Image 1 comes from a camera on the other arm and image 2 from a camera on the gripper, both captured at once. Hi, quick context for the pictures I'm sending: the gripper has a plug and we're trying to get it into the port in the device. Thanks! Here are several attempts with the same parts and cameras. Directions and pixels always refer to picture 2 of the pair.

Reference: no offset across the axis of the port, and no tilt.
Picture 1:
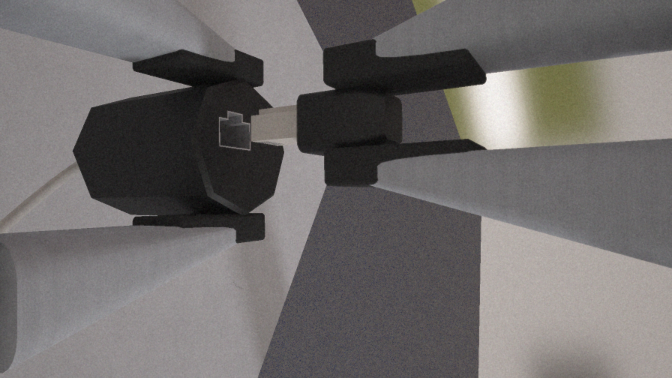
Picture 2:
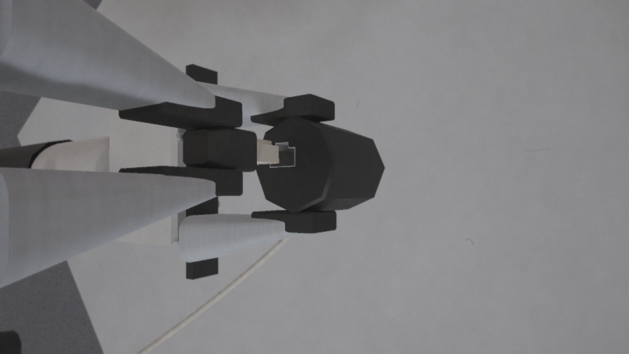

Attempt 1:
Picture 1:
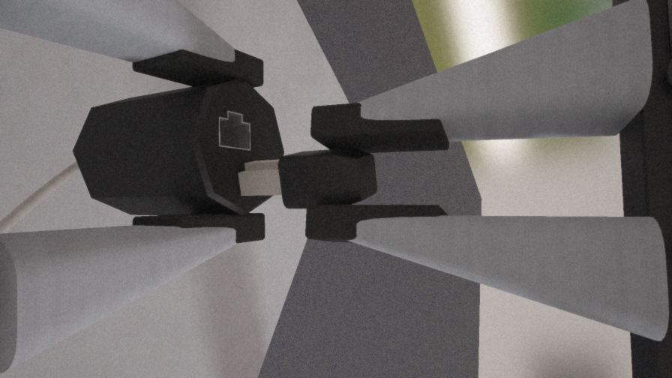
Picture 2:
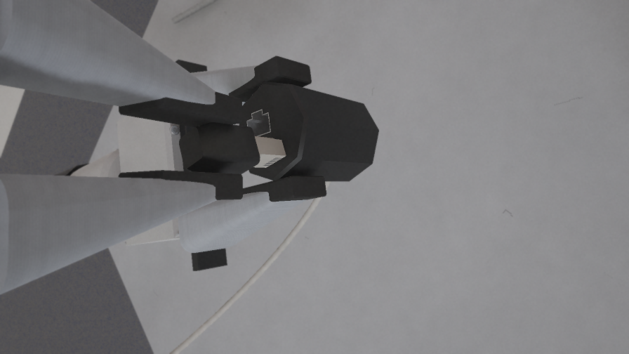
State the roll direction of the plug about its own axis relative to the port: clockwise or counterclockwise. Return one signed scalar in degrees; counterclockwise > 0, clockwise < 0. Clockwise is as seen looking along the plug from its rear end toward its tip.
12
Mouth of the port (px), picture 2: [258, 126]
